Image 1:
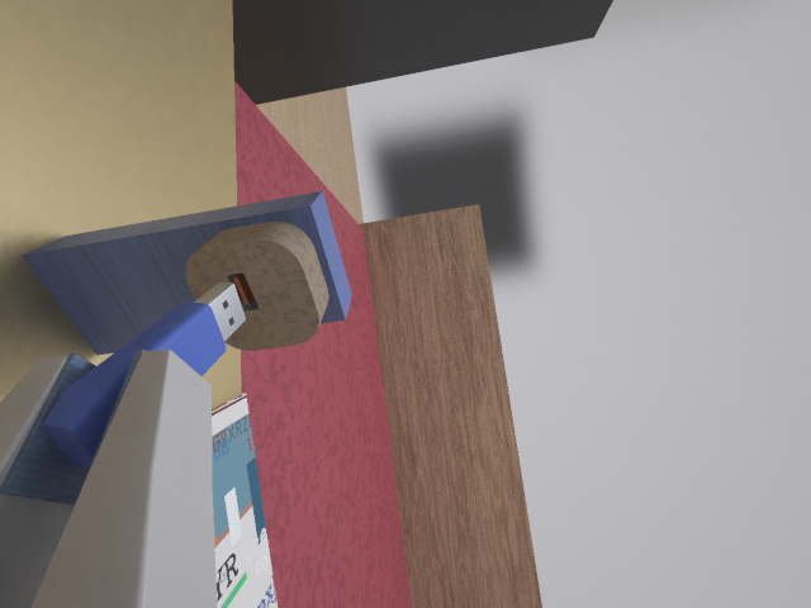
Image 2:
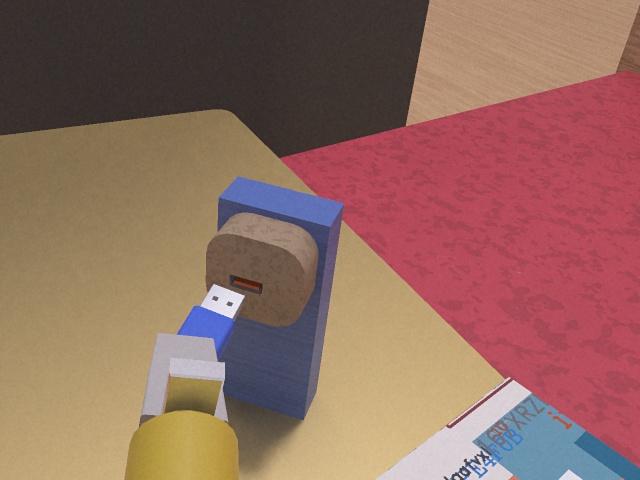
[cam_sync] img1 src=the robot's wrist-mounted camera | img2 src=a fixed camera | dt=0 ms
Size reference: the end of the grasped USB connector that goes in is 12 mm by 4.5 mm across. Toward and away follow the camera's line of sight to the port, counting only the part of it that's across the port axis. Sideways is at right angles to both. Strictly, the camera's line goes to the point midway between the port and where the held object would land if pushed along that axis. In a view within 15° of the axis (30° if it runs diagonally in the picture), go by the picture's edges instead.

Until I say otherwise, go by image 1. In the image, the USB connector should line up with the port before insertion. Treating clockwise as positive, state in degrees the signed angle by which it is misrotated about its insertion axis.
+7.3°
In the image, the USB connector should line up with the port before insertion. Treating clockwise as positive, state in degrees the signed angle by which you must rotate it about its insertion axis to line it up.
-7.3°
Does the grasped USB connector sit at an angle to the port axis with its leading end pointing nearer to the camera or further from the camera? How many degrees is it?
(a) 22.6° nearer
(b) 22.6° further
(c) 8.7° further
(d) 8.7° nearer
d
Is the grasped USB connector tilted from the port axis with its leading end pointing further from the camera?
no
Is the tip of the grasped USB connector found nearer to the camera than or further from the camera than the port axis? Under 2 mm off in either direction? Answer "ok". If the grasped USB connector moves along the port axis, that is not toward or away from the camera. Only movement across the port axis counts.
nearer
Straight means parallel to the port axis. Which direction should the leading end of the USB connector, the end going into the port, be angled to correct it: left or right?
left
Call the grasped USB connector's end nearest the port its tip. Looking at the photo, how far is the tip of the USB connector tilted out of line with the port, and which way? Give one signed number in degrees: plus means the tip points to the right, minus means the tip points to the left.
6.6°
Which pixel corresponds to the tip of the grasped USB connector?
[233, 301]
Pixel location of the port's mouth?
[243, 292]
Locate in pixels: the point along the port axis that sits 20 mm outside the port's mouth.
[212, 331]
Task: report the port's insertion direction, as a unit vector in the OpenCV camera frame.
[0.01, -0.50, 0.86]
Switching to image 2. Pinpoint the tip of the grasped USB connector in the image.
[228, 293]
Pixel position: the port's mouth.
[245, 284]
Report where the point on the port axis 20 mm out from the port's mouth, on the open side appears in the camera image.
[222, 317]
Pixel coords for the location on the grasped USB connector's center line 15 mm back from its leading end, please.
[210, 325]
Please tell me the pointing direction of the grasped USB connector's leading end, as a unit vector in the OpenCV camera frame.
[0.32, -0.65, 0.69]
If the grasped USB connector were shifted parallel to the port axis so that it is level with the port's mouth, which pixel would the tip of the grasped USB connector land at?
[239, 278]
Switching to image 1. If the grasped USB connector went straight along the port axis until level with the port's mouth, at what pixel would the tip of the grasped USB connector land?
[246, 284]
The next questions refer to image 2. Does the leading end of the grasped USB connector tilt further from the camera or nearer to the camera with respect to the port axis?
nearer
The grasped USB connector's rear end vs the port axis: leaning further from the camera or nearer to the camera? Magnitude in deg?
further, 9.9°
